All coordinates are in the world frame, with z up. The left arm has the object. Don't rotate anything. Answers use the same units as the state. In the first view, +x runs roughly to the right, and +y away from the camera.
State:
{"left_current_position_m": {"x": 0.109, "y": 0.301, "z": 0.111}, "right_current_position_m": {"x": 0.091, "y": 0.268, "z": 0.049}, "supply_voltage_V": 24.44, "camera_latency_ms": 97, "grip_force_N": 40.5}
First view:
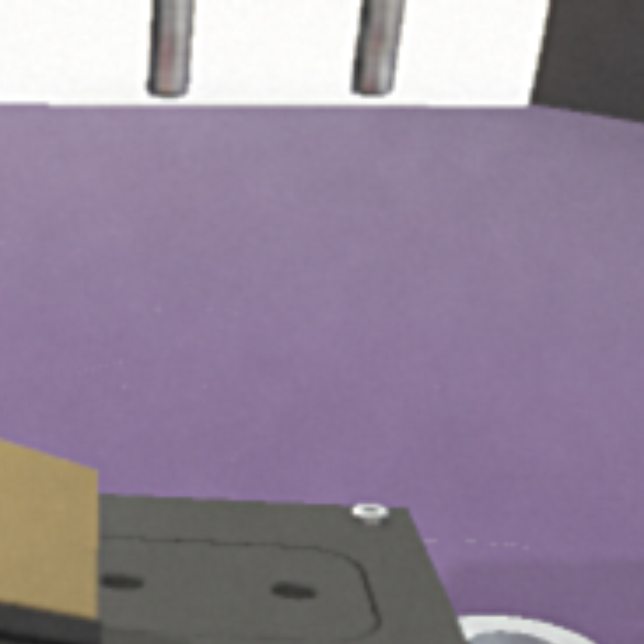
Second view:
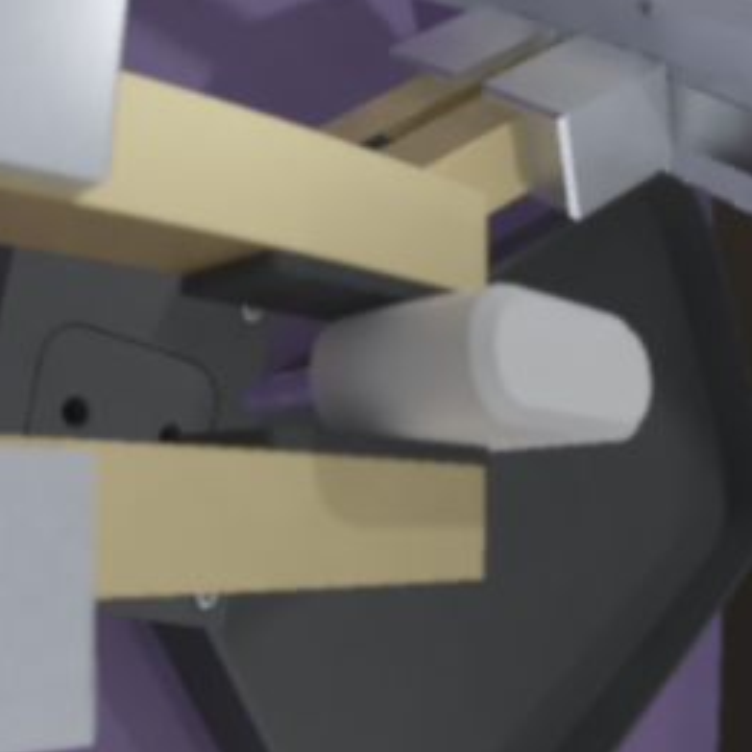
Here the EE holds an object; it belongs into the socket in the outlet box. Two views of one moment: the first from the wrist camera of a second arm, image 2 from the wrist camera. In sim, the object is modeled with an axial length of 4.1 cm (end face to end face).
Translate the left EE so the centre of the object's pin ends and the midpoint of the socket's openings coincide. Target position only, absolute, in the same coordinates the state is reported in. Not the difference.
{"x": 0.108, "y": 0.301, "z": 0.063}
